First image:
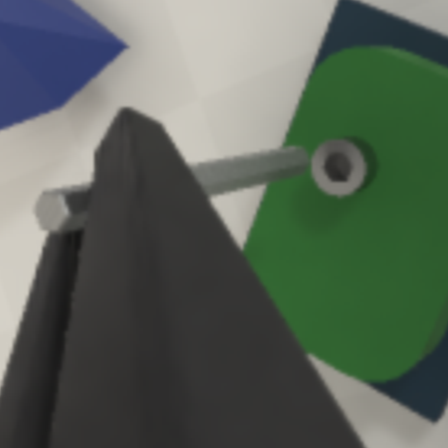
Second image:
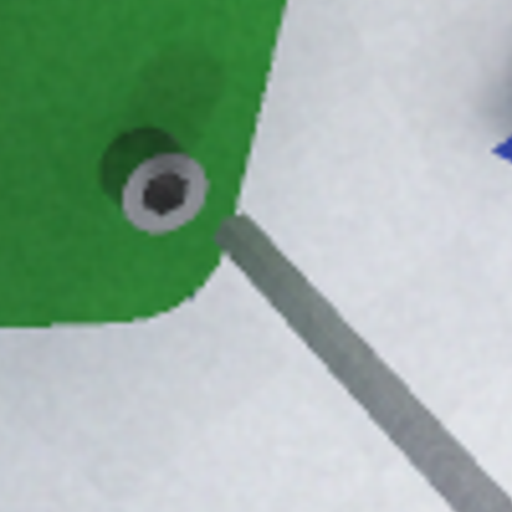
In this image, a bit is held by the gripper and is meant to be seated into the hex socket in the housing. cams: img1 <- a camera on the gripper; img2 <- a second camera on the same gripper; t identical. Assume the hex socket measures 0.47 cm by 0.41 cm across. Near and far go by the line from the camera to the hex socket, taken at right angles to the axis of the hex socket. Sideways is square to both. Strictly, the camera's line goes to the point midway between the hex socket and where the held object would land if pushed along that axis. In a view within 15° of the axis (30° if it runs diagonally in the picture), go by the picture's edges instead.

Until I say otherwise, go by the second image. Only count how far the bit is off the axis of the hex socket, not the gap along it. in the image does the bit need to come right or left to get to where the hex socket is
left
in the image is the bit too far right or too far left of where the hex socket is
too far right
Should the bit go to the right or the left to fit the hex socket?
It should go to the left.
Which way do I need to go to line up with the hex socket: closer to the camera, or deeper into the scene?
Closer to the camera.
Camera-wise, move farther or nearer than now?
Nearer
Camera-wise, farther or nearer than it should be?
Farther
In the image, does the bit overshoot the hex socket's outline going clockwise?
Yes.
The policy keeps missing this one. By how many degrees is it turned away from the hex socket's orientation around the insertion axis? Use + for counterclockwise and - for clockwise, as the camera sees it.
-12.0°
